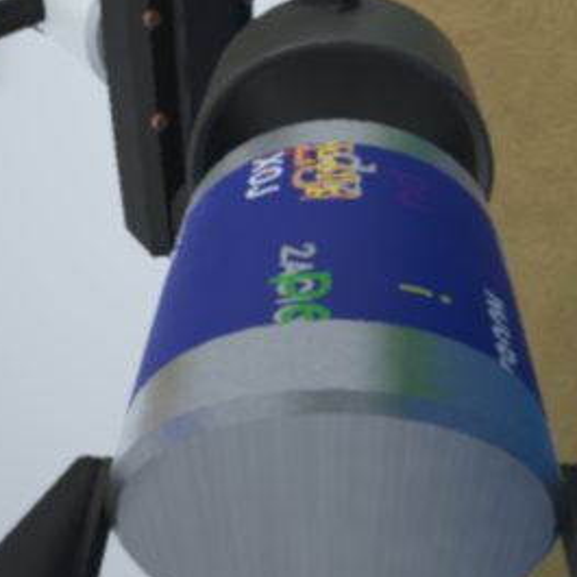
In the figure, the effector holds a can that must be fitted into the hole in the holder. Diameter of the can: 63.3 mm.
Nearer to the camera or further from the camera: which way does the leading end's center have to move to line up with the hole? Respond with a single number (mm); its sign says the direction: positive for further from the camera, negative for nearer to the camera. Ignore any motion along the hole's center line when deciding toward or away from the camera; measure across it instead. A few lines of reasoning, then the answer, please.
Leading end at (339, 253), hole at (340, 183)
Gap along the axis ≈ 26.8 mm
Pushed straight in, it lands at (340, 183)
Its miss has a component of 0.0 px nearer to the camera
Scale that way ≈ 3.67 px/mm
Offset = 0.0 / 3.67 = 0.0 mm
So: 0.0

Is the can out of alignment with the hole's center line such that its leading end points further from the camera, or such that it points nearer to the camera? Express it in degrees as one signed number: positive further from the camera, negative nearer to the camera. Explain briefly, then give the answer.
Leading end at (339, 253)
50 mm back along its center line: (336, 444)
If it were straight, that would be at (336, 444)
The difference has a component of 0.0 px nearer to the camera
At about 4.0 px/mm, that's 0.0 / 4.0 = 0.0 mm
Its rear end leans asin(0.0 / 50) = 0° that way
So: 0
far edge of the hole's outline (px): (338, 290)
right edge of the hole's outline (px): (478, 184)
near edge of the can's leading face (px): (341, 124)
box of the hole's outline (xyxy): [201, 56, 479, 289]
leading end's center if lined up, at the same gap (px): (339, 253)
